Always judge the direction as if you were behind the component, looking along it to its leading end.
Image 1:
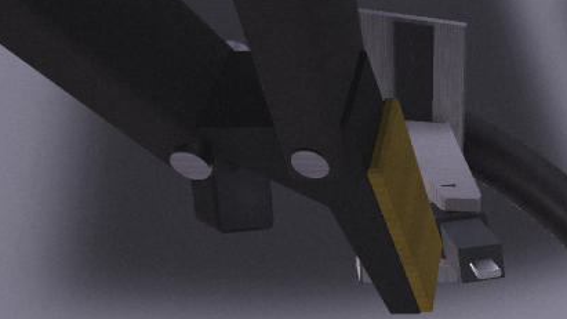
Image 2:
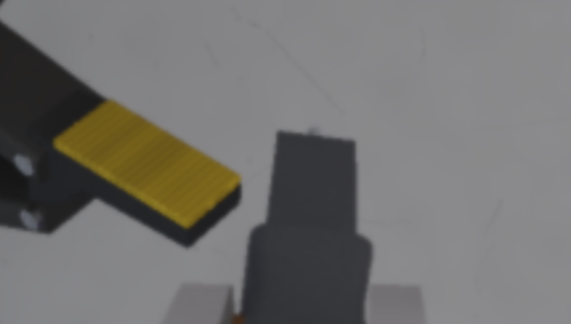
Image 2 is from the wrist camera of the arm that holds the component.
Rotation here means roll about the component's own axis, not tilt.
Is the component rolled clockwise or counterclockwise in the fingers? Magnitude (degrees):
clockwise, 9°
